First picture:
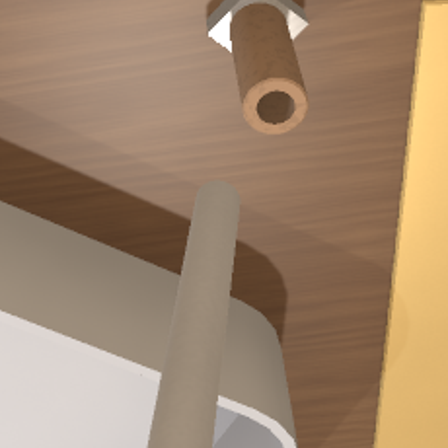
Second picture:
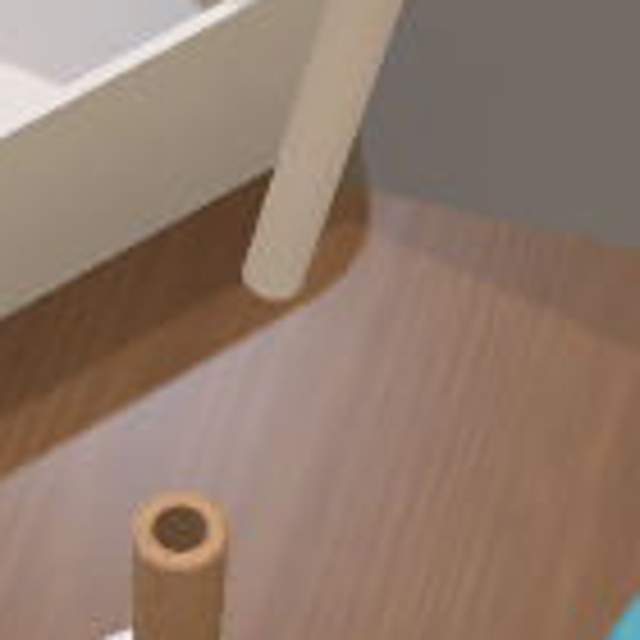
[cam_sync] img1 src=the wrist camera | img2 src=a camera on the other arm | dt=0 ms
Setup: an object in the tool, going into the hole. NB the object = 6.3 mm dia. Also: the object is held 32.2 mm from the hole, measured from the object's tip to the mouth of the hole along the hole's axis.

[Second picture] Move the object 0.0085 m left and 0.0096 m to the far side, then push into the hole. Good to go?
Not yet. That move goes the wrong way. Tilt the object's back end 10.7° left and 4.6° to the near side, pivoting on its leading end. Move the object 0.0085 m left and 0.0096 m to the near side. Then guide it straight in.

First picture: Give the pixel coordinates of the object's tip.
(218, 200)

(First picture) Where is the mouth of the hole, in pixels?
(275, 107)

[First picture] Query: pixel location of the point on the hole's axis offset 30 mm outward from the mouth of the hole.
(299, 213)

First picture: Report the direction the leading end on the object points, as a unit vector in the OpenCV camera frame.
[0.15, -0.39, 0.91]

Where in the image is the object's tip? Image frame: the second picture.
(272, 277)

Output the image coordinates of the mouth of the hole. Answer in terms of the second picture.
(180, 528)

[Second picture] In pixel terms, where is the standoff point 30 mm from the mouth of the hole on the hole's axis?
(185, 361)

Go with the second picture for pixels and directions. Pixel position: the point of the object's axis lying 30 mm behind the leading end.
(352, 40)

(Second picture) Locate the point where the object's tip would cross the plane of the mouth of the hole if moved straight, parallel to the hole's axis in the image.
(256, 464)

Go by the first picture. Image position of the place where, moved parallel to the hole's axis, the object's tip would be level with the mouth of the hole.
(204, 87)

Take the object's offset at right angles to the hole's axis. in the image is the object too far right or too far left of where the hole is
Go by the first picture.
too far left

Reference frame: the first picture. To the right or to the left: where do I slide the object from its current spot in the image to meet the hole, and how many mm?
To the right, 11.1 mm

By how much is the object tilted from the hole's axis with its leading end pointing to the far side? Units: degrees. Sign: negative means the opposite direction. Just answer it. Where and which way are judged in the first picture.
9.6

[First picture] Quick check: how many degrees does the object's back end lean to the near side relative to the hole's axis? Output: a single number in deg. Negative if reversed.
9.6
